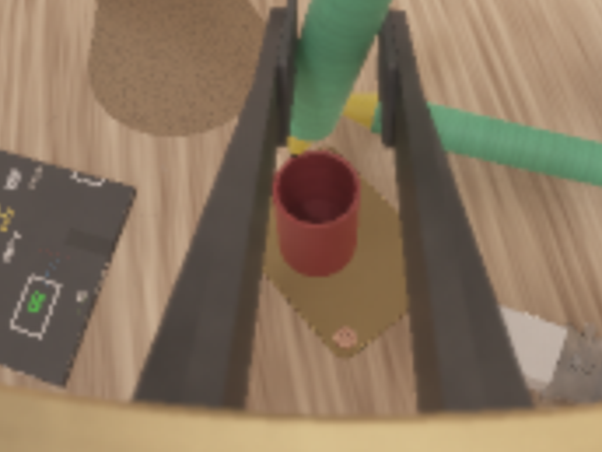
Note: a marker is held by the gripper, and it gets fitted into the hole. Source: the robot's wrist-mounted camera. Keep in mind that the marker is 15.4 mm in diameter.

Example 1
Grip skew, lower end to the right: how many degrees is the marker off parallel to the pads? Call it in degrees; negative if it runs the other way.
-10
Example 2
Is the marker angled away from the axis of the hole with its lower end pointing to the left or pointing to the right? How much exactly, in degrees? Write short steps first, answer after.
Lower end at [292, 157]
50 mm back along its center line: [324, 70]
If it were straight, that would be at [285, 50]
The difference has a component of 37.9 px to the right
At about 4.38 px/mm, that's 37.9 / 4.38 = 8.7 mm
Its tail end leans asin(8.7 / 50) = 10° that way, so its lower end points to the left
=> 10 degrees left
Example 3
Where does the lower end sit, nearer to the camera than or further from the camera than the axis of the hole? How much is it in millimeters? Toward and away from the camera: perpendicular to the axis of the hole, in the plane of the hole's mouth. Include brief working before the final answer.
Lower end at [292, 157], hole at [316, 188]
Gap along the axis ≈ 3.3 mm
Pushed straight in, it lands at [292, 162]
Its miss has a component of 26.5 px further from the camera
Scale that way ≈ 3.11 px/mm
Offset = 26.5 / 3.11 = 8.5 mm
=> 8.5 mm further
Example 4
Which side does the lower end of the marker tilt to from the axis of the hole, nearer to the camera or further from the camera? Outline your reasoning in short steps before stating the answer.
Lower end at [292, 157]
50 mm back along its center line: [324, 70]
If it were straight, that would be at [285, 50]
The difference has a component of 18.6 px nearer to the camera
At about 3.53 px/mm, that's 18.6 / 3.53 = 5.3 mm
Its tail end leans asin(5.3 / 50) = 6° that way, so its lower end points further from the camera
=> Further
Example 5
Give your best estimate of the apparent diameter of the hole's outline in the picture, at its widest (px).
79
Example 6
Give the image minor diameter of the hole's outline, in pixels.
70
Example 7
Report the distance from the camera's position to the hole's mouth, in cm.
22.1 cm
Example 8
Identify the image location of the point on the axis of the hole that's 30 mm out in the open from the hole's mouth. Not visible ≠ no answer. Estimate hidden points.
[315, 133]
